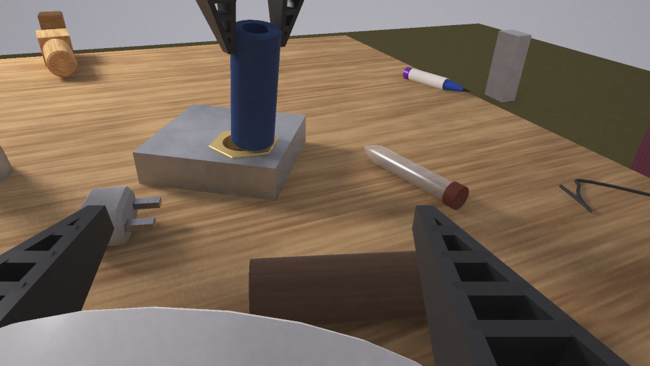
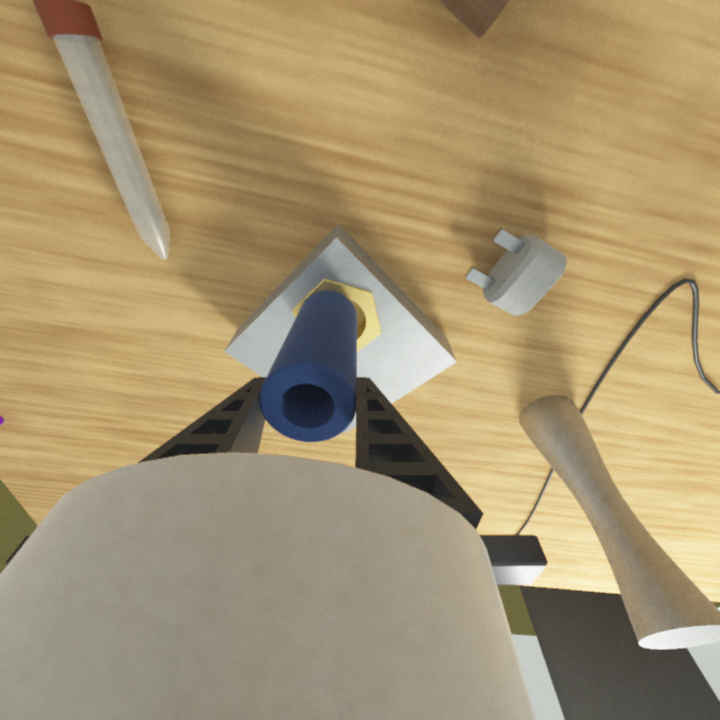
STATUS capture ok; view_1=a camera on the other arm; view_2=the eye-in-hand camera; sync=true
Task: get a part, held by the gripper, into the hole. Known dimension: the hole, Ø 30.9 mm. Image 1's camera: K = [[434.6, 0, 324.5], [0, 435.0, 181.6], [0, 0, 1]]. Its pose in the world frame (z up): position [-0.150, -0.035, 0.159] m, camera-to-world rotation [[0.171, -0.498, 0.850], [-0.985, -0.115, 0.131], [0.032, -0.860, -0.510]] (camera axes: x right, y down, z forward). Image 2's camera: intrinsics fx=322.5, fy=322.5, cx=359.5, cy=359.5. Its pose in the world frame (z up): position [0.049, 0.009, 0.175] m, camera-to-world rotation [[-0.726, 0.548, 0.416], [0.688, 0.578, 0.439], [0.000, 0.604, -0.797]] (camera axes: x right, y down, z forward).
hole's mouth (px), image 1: [244, 141]
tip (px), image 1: [252, 138]
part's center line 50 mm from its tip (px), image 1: [254, 73]
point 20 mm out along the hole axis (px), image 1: [242, 115]
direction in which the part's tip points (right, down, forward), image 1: [-0.13, 0.77, 0.62]
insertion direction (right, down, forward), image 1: [-0.03, 0.86, 0.51]
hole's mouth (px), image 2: [337, 322]
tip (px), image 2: [328, 318]
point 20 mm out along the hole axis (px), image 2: [335, 343]
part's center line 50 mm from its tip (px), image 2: [317, 363]
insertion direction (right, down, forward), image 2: [0.00, -0.60, 0.80]
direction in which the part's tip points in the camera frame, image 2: [-0.01, -0.46, 0.89]
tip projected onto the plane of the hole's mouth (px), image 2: [328, 316]
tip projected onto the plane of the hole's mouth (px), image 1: [252, 141]
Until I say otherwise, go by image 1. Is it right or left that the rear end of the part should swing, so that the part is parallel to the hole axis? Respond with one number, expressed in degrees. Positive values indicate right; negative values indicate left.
-4
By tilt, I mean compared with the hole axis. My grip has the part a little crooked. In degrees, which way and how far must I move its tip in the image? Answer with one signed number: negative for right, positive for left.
-4°
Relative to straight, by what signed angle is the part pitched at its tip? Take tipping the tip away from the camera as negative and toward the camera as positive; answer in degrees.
-9°
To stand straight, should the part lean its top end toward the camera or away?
away
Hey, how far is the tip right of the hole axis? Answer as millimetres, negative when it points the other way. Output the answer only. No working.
+6.0
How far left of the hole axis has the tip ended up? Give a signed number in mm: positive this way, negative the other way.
-6.0
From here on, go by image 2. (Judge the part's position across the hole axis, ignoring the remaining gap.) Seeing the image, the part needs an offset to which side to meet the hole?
The right
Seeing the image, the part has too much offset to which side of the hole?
The left
